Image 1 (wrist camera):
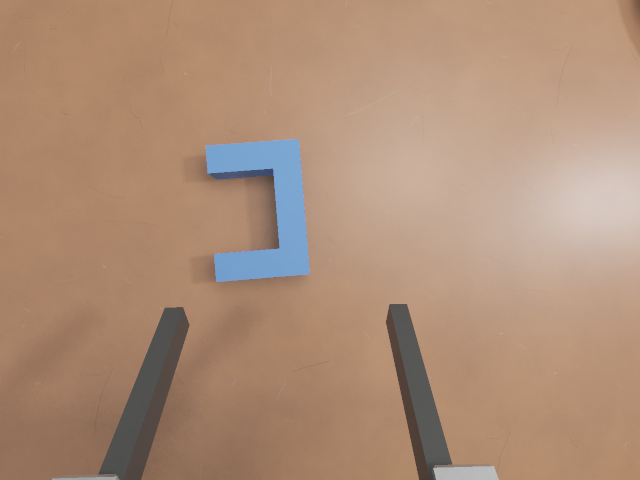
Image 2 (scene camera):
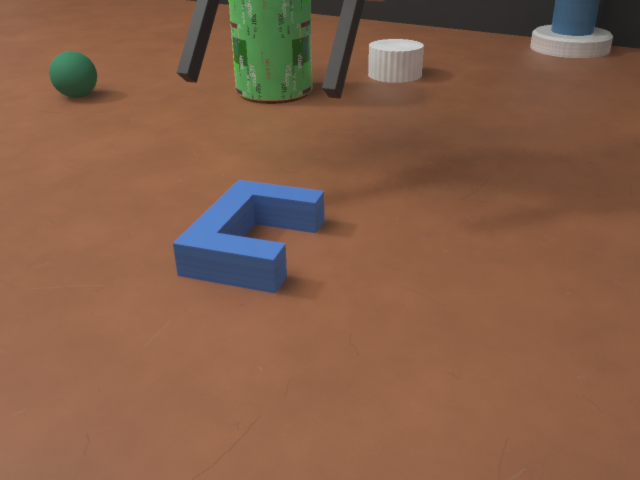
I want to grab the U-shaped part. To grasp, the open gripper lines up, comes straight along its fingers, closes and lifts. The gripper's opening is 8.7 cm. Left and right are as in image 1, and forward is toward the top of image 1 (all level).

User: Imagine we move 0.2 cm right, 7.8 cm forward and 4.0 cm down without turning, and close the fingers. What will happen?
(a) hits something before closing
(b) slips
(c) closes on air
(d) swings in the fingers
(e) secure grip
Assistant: c

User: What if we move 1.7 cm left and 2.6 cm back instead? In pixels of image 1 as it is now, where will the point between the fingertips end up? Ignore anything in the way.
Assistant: [247, 375]

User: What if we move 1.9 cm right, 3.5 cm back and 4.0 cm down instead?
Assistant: [326, 363]

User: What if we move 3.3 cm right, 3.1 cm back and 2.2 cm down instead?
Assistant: [357, 367]

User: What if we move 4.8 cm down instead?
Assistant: [293, 297]

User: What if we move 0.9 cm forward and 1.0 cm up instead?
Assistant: [286, 295]

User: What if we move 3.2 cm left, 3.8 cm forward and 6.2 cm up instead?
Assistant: [145, 214]

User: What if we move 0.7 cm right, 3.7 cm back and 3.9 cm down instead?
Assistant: [305, 368]

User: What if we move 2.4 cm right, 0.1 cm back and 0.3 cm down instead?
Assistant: [342, 313]
